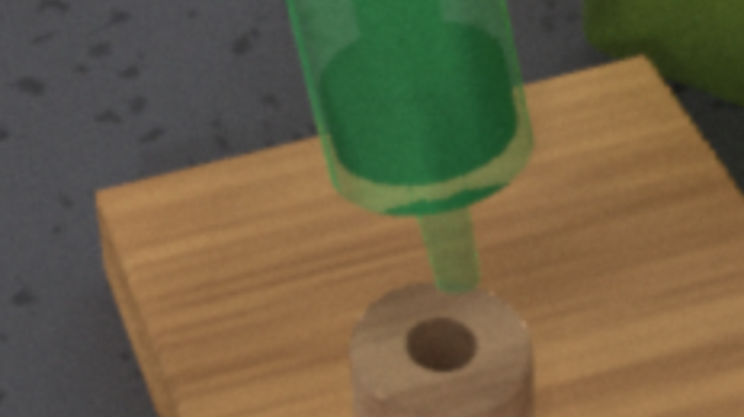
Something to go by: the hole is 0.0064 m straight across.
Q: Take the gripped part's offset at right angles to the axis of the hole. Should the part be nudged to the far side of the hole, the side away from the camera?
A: No

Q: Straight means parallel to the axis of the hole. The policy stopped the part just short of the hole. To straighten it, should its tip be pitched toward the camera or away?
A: Its tip should be pitched away from the camera.

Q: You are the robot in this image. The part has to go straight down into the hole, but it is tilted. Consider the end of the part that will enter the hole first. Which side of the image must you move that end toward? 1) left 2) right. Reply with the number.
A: 1

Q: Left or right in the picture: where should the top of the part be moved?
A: Right

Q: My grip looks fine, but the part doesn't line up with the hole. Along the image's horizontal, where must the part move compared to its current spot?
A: To the left of it.

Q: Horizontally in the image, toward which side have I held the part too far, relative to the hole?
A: The right.
